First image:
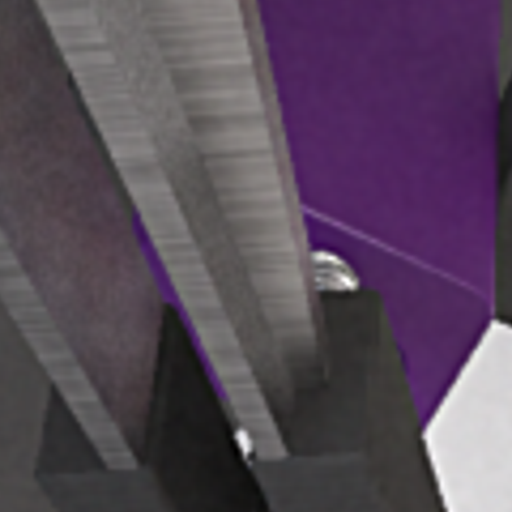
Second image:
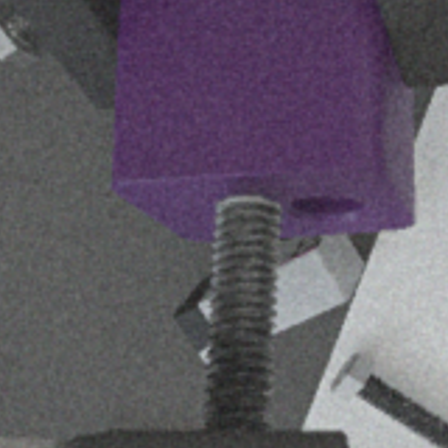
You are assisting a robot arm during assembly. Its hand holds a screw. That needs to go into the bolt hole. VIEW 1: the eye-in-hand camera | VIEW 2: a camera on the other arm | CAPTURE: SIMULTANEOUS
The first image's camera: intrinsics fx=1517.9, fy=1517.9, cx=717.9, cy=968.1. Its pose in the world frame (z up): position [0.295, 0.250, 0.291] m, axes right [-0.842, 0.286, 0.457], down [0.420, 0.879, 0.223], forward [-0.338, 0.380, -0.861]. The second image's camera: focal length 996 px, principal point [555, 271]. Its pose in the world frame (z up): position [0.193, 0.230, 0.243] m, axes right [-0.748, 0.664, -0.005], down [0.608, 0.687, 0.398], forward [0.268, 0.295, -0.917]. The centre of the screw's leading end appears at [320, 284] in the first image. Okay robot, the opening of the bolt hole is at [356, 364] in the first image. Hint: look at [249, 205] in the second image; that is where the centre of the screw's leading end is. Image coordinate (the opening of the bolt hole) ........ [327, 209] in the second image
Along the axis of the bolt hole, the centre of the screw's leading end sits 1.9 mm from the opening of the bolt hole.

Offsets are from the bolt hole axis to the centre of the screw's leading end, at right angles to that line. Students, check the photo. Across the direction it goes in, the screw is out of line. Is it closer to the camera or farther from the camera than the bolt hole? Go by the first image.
Closer
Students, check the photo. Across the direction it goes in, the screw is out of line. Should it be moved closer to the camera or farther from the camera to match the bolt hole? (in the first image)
Farther
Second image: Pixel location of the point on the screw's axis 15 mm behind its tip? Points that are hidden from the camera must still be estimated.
[242, 324]
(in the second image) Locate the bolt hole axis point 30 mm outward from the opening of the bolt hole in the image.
[328, 439]
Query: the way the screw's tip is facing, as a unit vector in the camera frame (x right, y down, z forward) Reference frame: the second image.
[-0.03, -0.96, 0.29]
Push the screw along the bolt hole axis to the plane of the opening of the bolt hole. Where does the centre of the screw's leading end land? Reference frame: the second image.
[250, 191]
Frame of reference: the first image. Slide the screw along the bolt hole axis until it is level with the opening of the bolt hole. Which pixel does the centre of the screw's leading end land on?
[321, 271]
